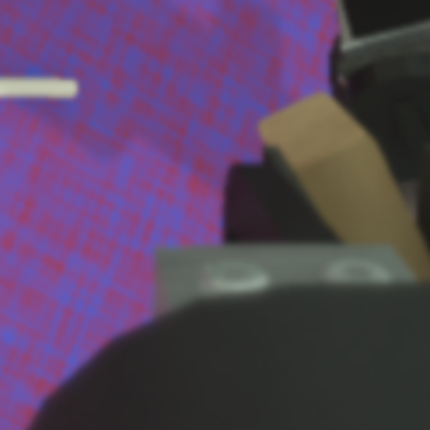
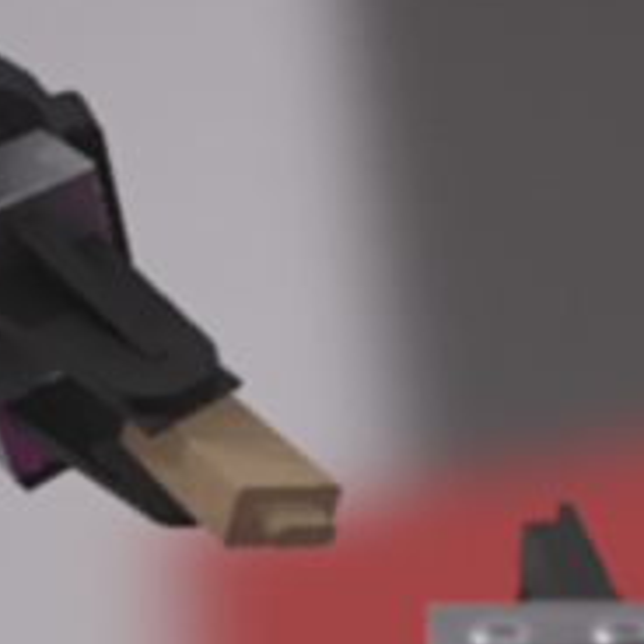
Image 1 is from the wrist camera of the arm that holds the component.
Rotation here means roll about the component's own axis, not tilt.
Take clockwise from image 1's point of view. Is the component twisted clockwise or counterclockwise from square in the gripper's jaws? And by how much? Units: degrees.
counterclockwise, 28°
